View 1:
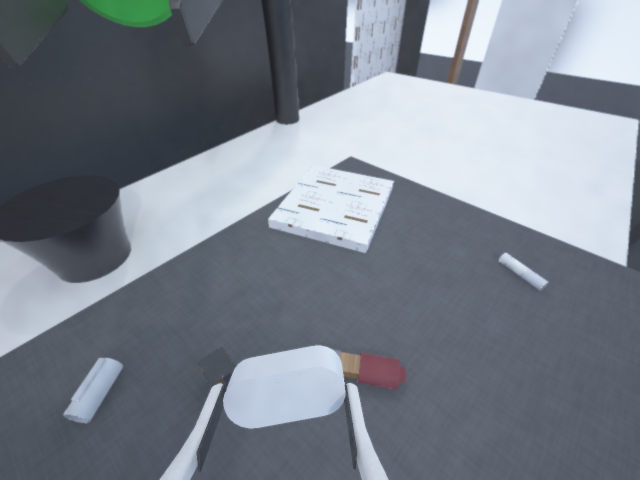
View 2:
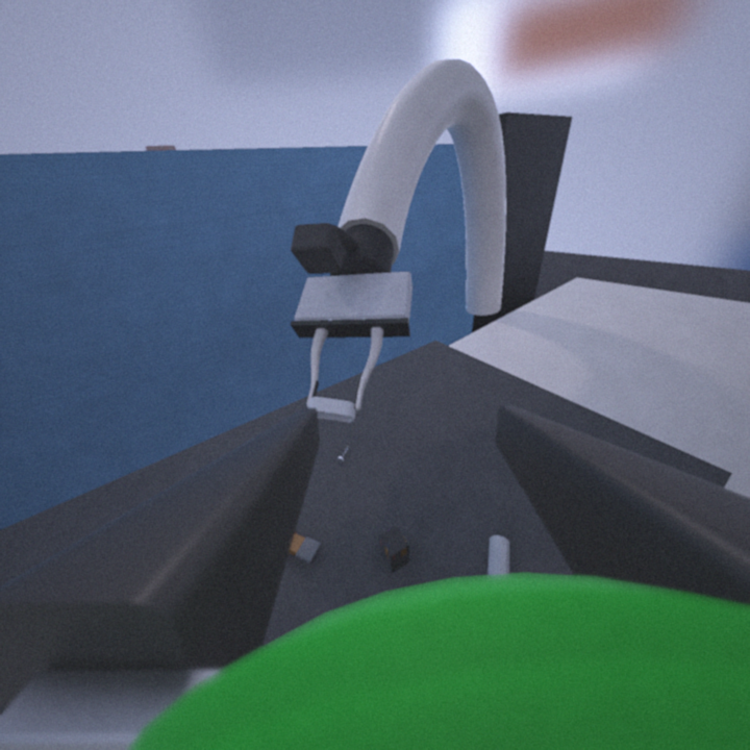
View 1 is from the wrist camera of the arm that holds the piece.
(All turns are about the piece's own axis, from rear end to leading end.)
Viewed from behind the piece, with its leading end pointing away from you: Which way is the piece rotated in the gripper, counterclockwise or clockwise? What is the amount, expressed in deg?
Counterclockwise, 13°
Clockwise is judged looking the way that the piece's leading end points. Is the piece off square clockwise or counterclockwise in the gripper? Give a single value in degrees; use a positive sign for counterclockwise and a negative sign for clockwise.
13
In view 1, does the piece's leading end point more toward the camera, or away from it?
Away
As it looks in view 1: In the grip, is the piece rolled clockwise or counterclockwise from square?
Counterclockwise
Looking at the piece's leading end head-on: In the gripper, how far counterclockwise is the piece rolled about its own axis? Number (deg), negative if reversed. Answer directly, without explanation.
-13
